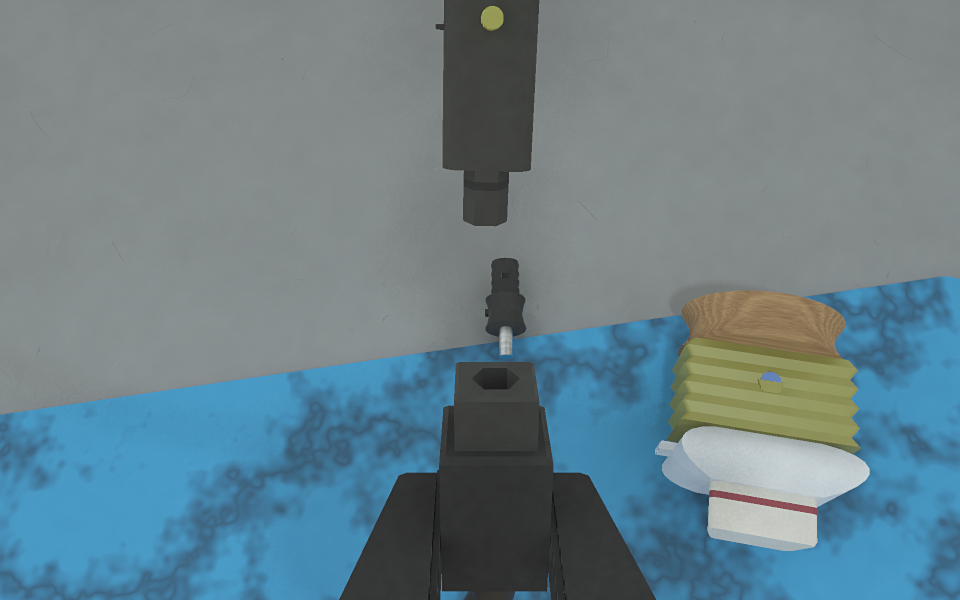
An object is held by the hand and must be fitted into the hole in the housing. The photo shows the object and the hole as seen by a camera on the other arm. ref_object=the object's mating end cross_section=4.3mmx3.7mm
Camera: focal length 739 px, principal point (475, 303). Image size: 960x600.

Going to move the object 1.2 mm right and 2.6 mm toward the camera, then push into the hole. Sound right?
Not yet. Swing the object's back end 5 degrees toward the camera, pivoting on its tip. Then make that move, and slide it straight in.
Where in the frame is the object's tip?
(484, 221)
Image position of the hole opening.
(495, 378)
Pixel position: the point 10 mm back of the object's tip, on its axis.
(488, 114)
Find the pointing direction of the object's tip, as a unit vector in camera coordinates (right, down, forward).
[-0.03, 0.94, 0.34]
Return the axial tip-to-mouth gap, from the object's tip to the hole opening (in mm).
15.8 mm
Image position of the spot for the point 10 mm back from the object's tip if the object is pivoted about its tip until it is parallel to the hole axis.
(485, 115)
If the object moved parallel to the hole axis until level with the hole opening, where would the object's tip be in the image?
(484, 365)
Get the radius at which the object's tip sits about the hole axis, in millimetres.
2.9 mm
